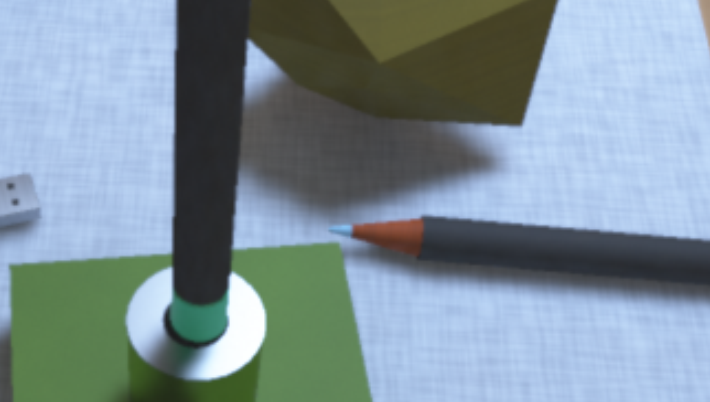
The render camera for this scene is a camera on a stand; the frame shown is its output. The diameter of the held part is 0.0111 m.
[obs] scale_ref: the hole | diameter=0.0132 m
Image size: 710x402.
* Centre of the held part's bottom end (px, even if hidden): (199, 320)
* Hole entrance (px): (195, 320)
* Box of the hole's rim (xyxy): [162, 292, 229, 348]
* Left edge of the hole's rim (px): (162, 318)
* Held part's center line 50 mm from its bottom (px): (206, 154)
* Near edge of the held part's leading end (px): (198, 339)
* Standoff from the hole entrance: 0 mm
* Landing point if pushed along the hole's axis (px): (199, 320)

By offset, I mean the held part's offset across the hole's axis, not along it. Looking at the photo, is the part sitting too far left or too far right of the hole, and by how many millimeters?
Too far right, 1 mm

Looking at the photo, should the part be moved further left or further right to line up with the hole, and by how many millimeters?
Further left, 1 mm
